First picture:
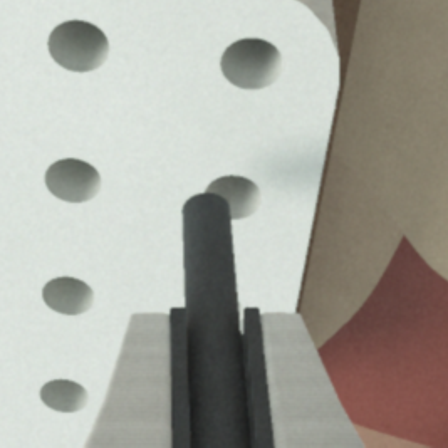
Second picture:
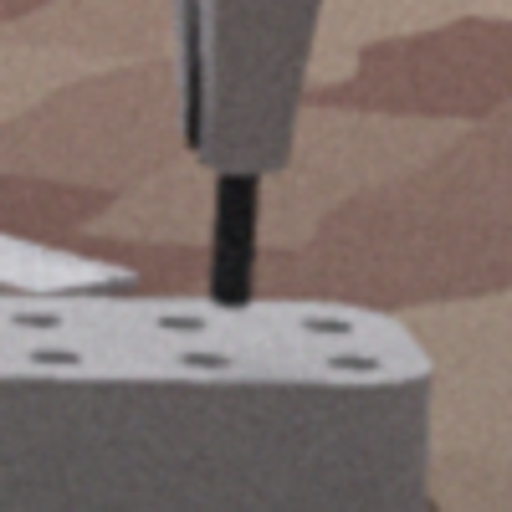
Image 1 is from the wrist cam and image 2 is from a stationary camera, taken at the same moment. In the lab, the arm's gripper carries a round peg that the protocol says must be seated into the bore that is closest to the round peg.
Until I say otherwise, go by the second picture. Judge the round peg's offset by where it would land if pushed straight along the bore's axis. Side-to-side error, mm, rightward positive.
2.8 mm

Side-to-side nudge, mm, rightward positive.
-2.8 mm

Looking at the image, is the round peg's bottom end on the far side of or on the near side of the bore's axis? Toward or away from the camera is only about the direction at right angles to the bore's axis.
far side

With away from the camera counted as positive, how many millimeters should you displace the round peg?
-3.7 mm

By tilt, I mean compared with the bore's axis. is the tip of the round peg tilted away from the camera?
yes

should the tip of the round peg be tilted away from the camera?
no
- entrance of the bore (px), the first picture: (232, 197)
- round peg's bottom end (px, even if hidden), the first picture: (205, 207)
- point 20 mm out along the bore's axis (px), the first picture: (229, 331)
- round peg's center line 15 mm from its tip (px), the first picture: (211, 311)
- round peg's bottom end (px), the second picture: (230, 304)
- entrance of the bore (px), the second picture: (205, 360)
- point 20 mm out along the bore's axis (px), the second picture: (211, 194)
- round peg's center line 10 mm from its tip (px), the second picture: (235, 223)
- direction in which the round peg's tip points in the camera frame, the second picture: [-0.05, 1.00, 0.08]
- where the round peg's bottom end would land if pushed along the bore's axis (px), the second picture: (228, 354)
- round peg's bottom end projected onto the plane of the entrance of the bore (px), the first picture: (207, 171)

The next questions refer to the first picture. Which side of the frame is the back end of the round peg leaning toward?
Right
